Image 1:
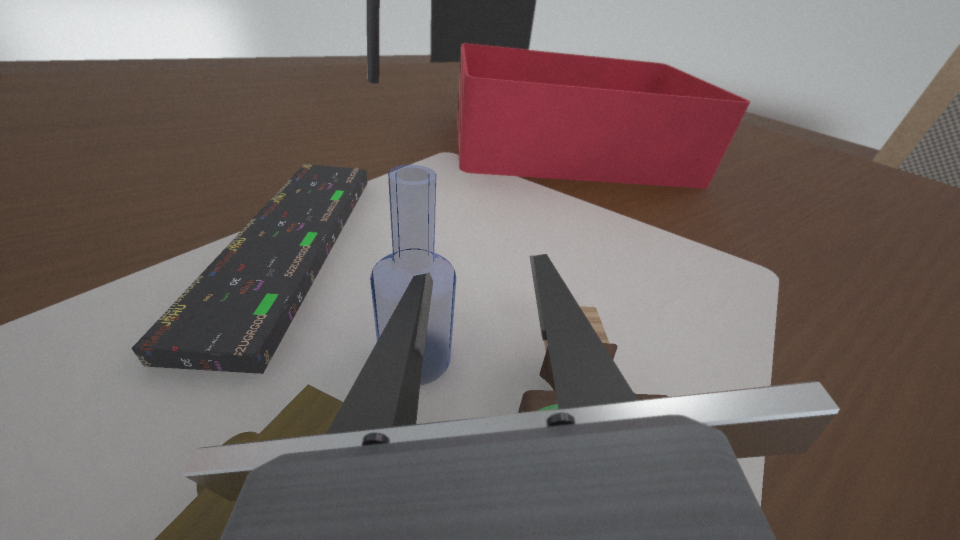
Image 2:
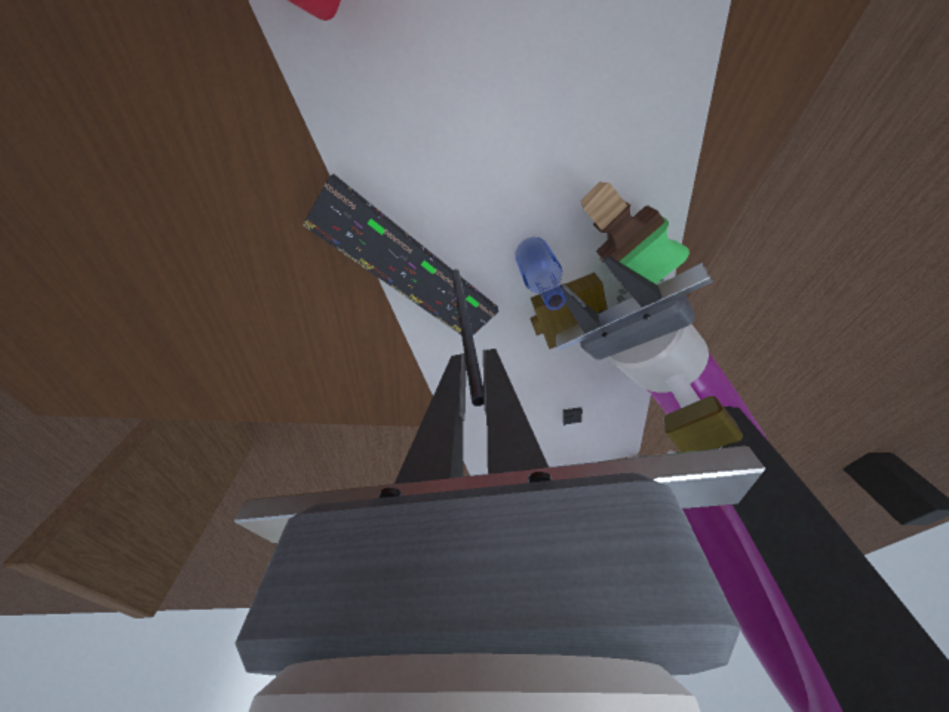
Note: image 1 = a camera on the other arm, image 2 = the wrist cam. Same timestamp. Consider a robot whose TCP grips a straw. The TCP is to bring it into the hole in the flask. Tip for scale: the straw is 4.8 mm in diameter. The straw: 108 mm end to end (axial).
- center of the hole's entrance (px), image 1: (412, 174)
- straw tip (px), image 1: (373, 81)
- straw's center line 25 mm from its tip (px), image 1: (373, 11)
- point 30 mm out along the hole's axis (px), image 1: (410, 61)
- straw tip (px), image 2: (455, 272)
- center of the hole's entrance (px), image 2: (555, 301)
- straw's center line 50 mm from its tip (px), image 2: (463, 313)
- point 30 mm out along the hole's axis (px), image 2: (567, 325)
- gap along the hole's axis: 9.0 mm
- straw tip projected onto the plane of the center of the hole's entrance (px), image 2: (455, 266)
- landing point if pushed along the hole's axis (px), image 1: (374, 104)

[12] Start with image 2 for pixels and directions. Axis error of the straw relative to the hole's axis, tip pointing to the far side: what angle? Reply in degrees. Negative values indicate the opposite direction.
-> +1

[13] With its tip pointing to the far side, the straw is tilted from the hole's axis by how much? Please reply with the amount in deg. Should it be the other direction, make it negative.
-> +1

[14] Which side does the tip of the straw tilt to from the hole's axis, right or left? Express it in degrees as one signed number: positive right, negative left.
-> -5

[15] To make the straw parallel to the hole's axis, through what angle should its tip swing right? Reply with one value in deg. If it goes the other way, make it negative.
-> +5

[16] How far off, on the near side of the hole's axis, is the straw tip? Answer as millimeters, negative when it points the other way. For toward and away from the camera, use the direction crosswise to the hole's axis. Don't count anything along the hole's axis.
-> +45.9
